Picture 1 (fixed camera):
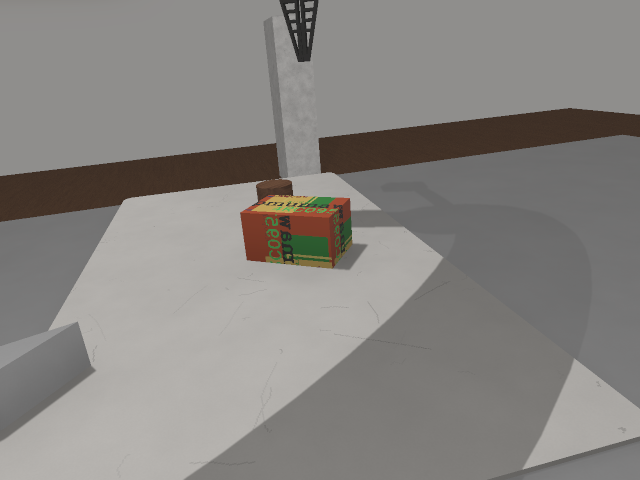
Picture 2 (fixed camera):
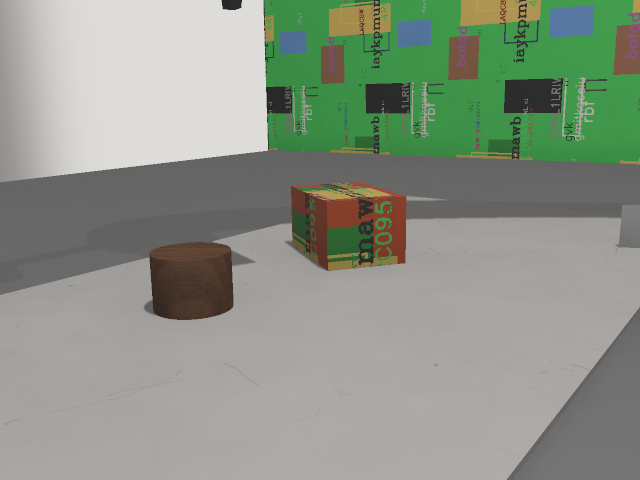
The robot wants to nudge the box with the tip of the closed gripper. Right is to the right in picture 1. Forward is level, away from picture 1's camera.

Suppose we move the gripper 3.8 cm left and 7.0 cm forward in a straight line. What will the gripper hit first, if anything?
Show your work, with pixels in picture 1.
Path of the gripper's tip: (304, 61) to (269, 64)
Height above the table: 15.2 cm to 15.2 cm
Nothing is in the way.
Answer: Nothing
